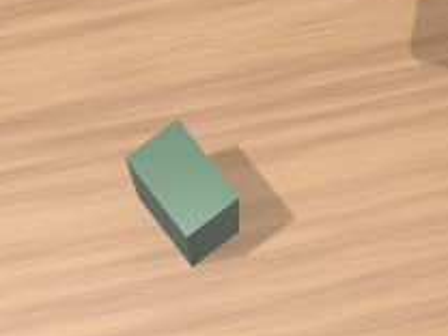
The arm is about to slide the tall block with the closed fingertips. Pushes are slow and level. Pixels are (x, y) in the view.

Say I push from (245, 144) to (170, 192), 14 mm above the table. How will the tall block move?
It slides, and turns counterclockwise by about 40° (seen from above).
